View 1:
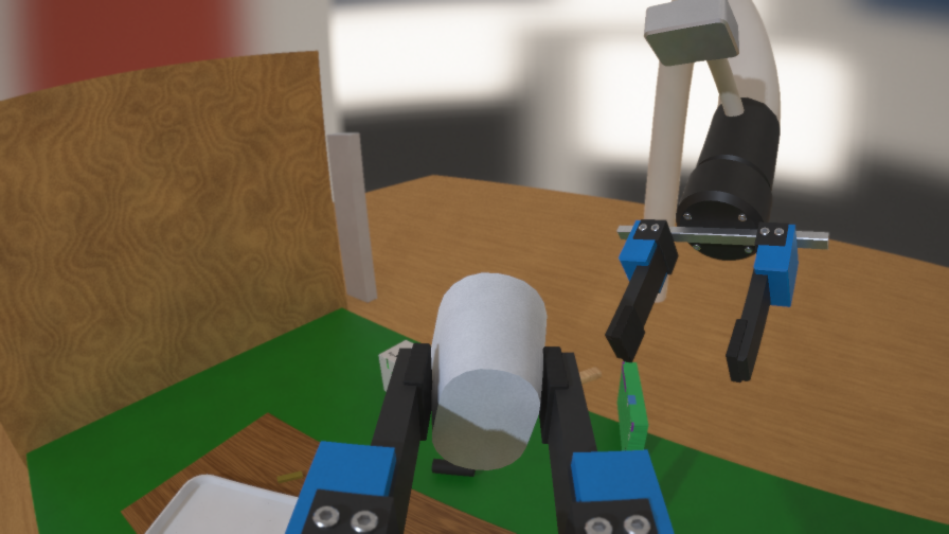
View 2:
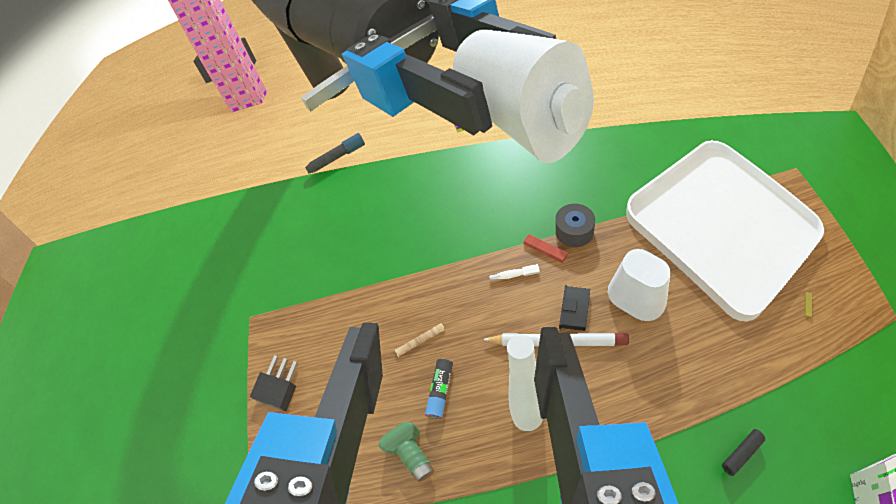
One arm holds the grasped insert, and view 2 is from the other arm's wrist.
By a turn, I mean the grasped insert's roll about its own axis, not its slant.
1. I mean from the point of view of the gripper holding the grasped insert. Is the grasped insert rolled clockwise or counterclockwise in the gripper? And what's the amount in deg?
11.1 degrees clockwise

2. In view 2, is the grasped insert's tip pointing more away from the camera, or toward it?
Toward
